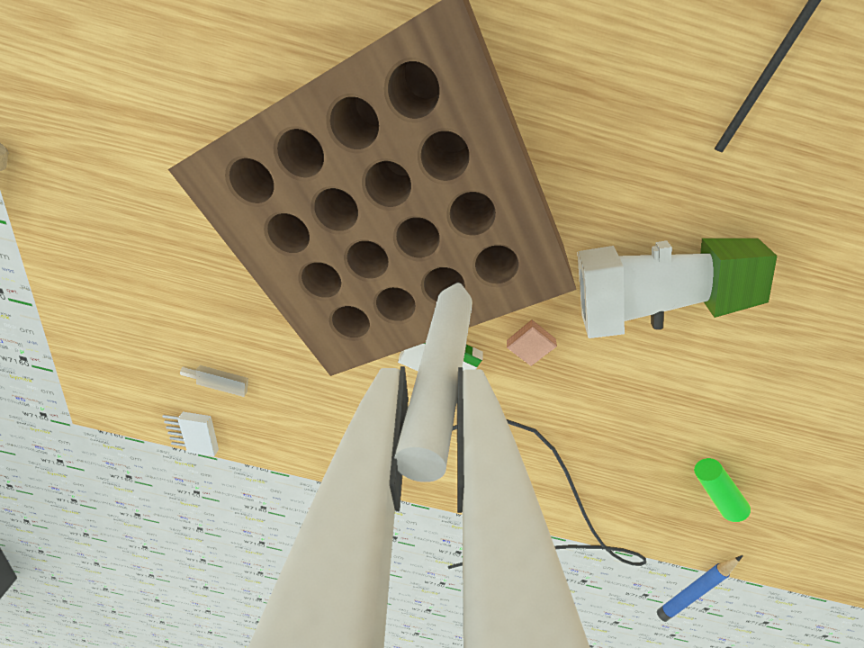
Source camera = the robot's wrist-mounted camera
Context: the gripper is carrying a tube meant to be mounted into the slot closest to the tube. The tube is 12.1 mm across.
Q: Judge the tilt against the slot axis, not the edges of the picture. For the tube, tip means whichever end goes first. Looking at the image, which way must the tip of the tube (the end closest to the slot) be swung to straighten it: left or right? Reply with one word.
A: left
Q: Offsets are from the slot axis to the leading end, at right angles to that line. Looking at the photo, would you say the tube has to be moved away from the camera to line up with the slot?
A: Yes
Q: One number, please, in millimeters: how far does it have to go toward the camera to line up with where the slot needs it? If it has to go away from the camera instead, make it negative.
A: -5 mm
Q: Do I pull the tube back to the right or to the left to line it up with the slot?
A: left
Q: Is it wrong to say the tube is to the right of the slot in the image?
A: No
